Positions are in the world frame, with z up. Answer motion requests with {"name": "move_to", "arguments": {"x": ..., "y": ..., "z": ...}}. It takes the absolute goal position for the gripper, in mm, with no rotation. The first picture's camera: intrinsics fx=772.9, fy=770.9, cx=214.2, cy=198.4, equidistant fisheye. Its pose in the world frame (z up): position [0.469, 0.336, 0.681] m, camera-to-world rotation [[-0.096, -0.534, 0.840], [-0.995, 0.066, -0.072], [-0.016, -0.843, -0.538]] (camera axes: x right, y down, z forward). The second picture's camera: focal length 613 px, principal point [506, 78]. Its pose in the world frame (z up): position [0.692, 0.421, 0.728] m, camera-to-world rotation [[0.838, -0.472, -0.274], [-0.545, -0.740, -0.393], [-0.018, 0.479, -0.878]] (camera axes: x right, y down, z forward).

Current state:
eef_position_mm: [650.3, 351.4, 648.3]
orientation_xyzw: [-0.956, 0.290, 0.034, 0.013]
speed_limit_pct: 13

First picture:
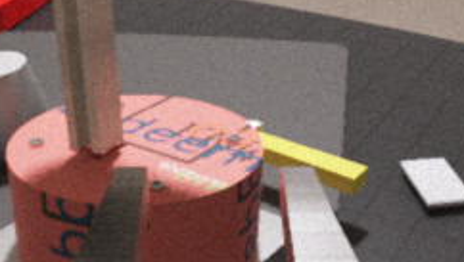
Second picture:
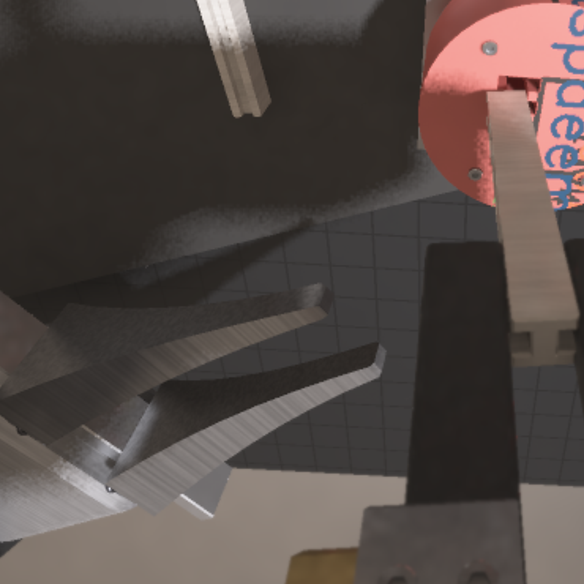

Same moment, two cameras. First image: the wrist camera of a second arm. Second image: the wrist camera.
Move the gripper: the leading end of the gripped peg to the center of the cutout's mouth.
{"name": "move_to", "arguments": {"x": 654.1, "y": 351.6, "z": 646.1}}
